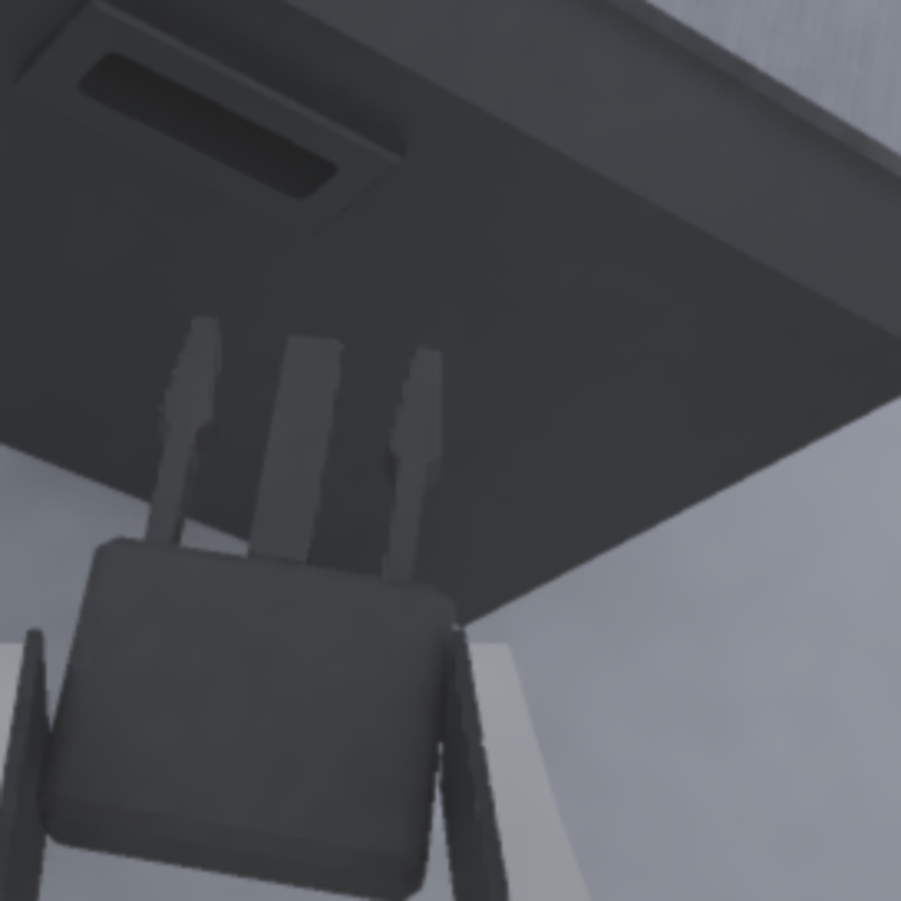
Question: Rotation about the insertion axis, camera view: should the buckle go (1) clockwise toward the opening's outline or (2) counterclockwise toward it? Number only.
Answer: 1

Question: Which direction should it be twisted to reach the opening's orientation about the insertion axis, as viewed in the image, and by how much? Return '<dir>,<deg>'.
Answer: clockwise,34

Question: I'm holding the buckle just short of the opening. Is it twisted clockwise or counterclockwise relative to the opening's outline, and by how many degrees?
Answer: Counterclockwise, 34 degrees.

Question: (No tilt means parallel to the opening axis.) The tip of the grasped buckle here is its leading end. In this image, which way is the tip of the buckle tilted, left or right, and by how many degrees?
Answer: Right, 6 degrees

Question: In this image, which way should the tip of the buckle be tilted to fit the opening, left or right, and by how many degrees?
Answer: Left, 6 degrees

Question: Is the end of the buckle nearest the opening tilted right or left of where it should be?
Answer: right

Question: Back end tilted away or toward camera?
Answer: away

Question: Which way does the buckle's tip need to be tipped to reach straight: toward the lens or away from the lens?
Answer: Away from the lens, by 4°.

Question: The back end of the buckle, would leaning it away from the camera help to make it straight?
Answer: No

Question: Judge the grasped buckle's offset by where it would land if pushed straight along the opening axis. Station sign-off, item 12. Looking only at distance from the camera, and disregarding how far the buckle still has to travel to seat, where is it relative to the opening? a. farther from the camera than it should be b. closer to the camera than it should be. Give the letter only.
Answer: a

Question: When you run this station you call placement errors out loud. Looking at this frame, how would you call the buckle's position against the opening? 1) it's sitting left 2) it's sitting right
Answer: 2
